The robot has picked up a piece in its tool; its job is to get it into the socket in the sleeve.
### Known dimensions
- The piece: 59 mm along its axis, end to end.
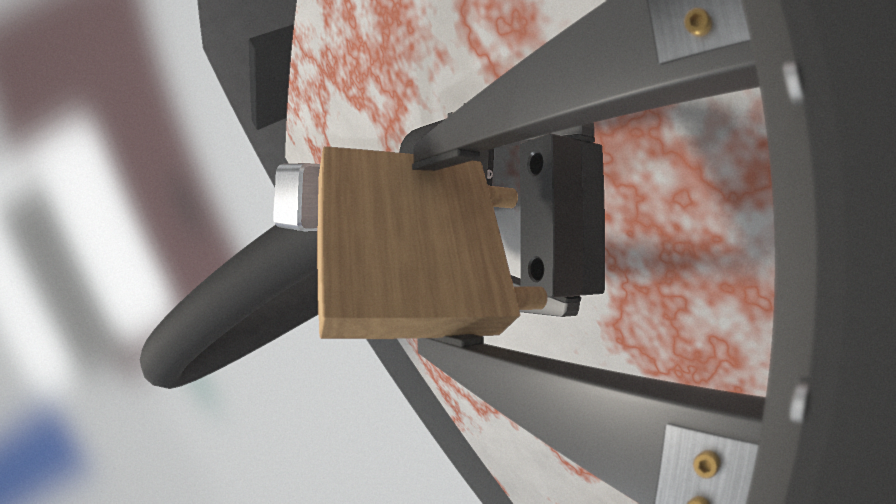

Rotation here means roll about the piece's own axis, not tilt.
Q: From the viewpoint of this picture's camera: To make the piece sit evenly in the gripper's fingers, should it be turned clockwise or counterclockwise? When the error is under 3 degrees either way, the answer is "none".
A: Clockwise

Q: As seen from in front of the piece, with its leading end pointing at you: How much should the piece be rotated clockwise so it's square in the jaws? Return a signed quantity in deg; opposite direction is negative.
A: -32

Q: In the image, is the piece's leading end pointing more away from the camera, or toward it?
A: Away
